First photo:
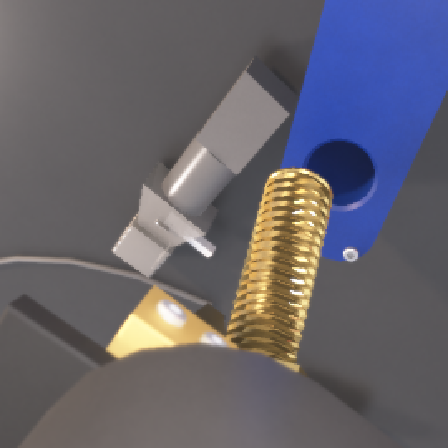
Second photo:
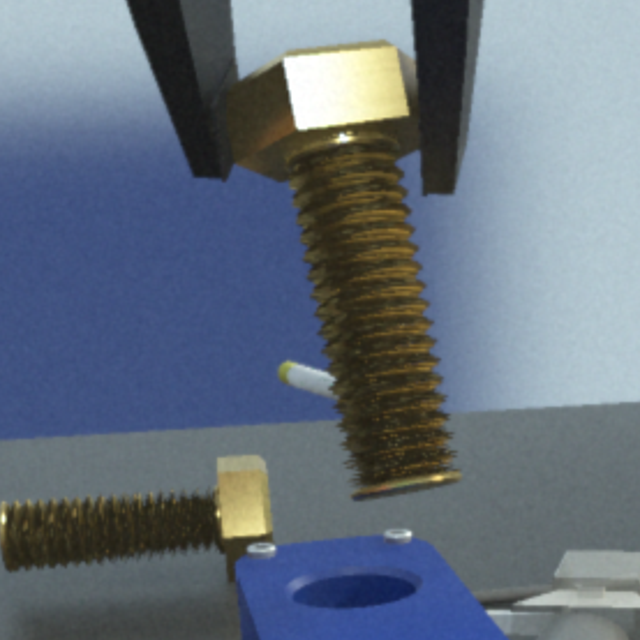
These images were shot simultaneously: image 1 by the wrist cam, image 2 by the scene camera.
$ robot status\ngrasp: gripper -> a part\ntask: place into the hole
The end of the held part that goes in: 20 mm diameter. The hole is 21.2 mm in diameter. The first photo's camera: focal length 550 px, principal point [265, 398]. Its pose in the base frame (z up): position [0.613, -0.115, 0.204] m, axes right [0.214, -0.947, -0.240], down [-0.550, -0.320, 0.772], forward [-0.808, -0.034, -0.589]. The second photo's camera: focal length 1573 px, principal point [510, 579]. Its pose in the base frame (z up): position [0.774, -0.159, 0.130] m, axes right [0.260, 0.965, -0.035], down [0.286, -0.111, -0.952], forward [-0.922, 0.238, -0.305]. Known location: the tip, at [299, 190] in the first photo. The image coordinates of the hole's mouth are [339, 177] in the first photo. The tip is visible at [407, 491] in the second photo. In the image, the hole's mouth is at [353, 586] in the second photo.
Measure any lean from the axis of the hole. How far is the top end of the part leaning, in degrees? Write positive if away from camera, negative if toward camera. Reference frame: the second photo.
+17°
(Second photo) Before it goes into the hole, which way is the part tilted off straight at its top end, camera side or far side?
Far side
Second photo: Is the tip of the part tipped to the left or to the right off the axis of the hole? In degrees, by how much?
7° right
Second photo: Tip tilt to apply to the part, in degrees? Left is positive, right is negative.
+7°
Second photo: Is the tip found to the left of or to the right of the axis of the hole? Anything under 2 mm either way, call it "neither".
right
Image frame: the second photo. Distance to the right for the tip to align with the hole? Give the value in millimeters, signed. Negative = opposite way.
-10.0
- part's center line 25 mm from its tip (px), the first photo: [281, 265]
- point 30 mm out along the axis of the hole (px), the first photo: [321, 235]
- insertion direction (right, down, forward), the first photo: [0.24, -0.77, 0.59]
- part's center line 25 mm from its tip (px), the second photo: [379, 345]
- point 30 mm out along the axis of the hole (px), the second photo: [342, 414]
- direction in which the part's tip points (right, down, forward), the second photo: [0.19, 0.98, 0.02]
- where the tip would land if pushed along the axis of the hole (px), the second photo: [412, 583]
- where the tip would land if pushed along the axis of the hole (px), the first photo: [310, 160]
